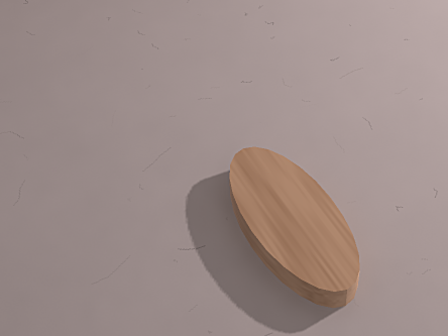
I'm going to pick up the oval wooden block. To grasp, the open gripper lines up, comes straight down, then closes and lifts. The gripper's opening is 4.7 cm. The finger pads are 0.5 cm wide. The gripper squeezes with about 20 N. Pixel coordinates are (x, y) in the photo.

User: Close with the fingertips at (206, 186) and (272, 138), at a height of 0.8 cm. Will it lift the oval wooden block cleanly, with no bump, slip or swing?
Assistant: No.
